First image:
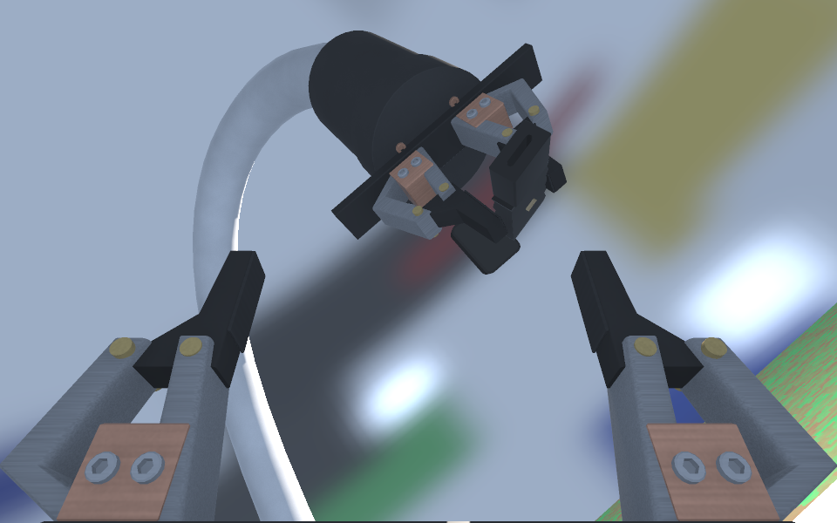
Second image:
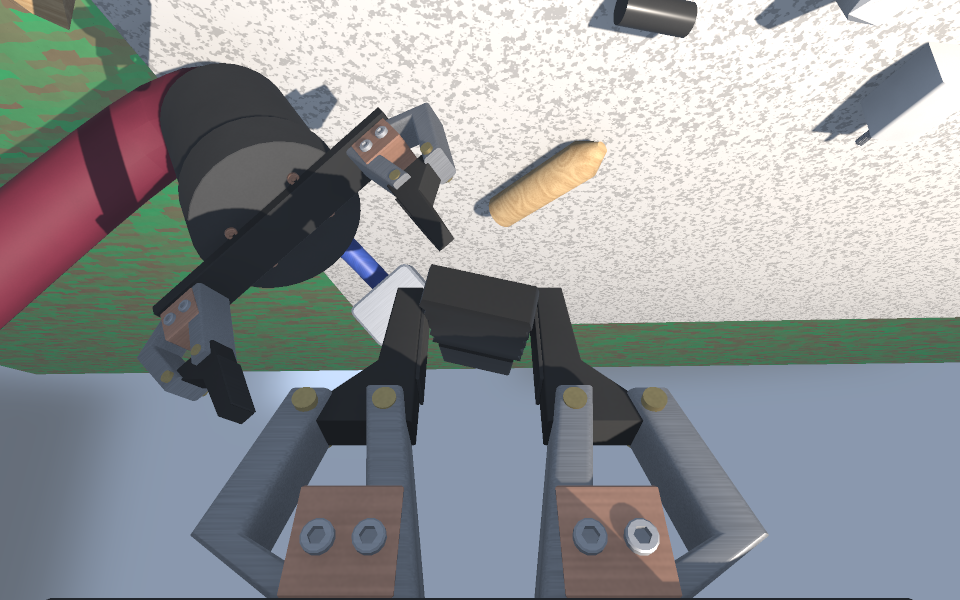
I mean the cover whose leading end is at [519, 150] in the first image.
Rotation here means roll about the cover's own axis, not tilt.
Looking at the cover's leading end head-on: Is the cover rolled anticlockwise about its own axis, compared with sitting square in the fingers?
Yes
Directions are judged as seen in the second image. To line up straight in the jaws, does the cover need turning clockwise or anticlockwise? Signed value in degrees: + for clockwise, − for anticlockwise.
-13
